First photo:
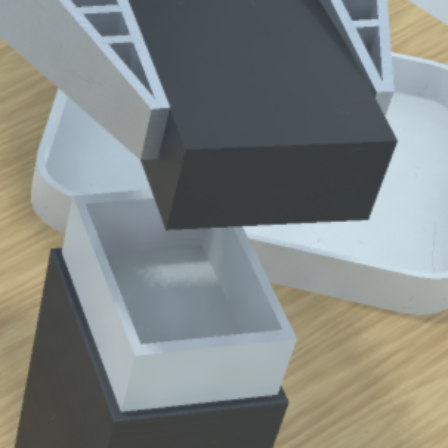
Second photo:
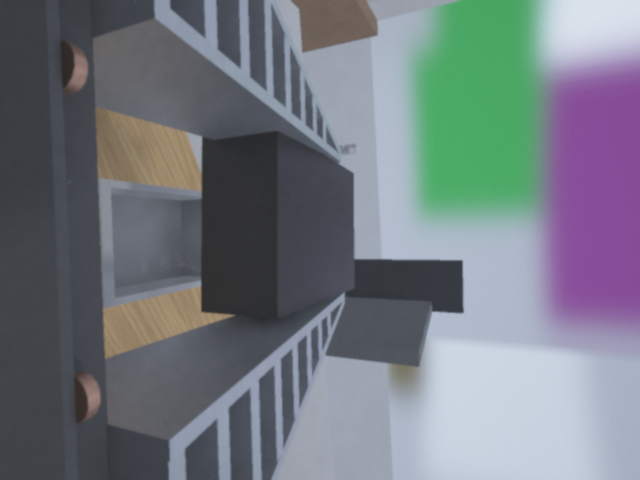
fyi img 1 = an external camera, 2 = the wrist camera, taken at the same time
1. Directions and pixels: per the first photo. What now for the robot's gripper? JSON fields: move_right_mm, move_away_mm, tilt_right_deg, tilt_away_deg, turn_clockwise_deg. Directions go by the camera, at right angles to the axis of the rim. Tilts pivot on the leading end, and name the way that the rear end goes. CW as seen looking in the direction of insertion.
{"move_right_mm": -3.0, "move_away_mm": -1.9, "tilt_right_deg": 0, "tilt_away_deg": 0, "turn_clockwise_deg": -3}
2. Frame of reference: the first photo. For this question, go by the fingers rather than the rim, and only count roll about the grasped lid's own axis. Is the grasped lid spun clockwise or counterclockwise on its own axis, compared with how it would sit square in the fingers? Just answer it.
clockwise
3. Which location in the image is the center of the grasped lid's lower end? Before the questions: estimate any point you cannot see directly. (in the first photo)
(228, 134)
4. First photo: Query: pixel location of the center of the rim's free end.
(180, 264)
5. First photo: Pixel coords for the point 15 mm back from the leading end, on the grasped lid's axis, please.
(243, 82)
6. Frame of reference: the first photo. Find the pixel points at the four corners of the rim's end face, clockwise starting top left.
(72, 195), (221, 183), (297, 338), (135, 355)
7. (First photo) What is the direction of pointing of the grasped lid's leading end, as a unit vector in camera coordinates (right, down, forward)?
[-0.08, 0.69, 0.72]
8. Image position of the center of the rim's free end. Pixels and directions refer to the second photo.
(172, 239)
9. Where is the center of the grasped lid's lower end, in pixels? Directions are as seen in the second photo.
(263, 228)
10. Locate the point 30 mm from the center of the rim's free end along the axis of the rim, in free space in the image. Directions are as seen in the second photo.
(237, 239)
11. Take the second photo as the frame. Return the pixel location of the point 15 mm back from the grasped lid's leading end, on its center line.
(303, 227)
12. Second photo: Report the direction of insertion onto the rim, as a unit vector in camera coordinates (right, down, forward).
[-0.93, 0.01, 0.37]
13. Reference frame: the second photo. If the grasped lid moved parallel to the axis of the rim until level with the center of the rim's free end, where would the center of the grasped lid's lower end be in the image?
(171, 230)
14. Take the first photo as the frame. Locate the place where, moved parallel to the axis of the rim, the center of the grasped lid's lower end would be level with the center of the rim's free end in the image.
(193, 262)
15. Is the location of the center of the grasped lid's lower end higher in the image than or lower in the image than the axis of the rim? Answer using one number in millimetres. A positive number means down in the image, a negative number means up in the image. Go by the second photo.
-3.5
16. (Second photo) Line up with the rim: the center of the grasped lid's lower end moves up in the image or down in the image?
down
